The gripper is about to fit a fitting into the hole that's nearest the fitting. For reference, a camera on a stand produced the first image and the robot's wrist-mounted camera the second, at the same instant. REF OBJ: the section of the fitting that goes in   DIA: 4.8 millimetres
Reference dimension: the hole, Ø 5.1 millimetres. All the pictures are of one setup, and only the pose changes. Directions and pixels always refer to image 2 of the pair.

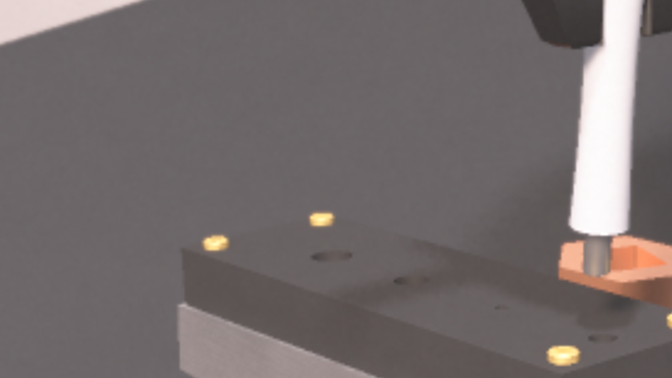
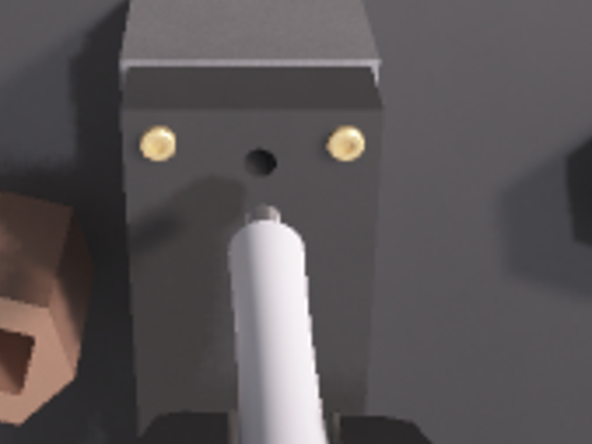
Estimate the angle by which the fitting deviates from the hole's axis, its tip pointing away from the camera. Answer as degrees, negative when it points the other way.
7
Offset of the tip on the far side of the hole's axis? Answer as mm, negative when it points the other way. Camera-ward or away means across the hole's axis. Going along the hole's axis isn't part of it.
1

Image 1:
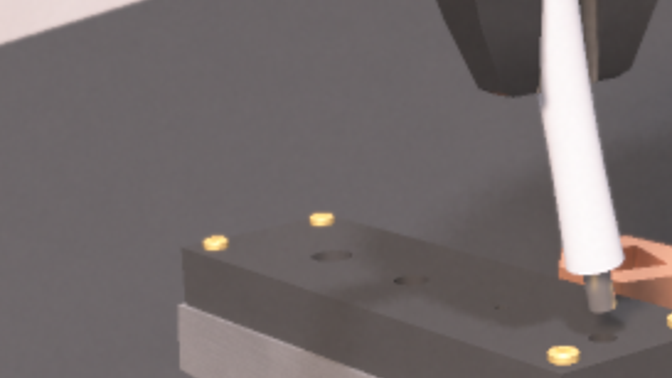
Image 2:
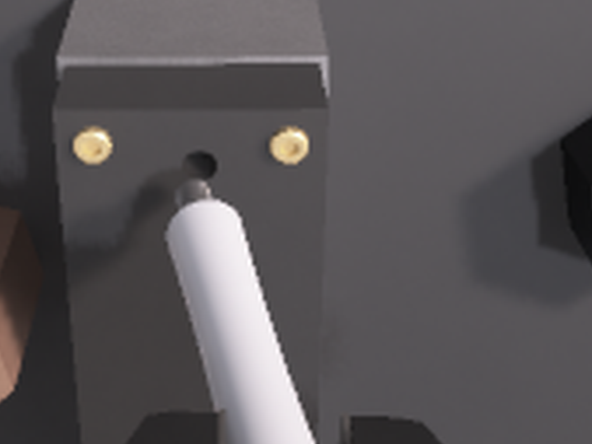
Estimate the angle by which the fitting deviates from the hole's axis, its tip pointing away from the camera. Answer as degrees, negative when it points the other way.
1
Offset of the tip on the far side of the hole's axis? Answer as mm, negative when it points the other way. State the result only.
1
